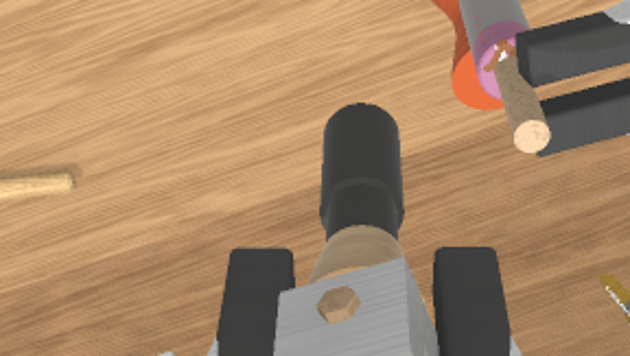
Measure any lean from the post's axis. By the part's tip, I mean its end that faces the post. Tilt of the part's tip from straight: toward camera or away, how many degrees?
Toward, 3°
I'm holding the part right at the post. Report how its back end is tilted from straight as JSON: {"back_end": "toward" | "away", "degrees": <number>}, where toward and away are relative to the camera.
{"back_end": "away", "degrees": 3}
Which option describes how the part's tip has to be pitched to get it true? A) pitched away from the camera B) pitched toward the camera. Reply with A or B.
A
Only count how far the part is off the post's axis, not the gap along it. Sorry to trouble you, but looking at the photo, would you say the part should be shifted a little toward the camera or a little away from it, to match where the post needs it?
away
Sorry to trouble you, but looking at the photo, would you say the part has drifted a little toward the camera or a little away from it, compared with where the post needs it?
toward
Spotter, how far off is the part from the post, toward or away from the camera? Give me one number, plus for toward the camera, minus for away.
+13.5 mm
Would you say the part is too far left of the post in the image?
Yes
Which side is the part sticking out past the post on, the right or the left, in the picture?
left
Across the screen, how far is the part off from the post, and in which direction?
30.8 mm to the left
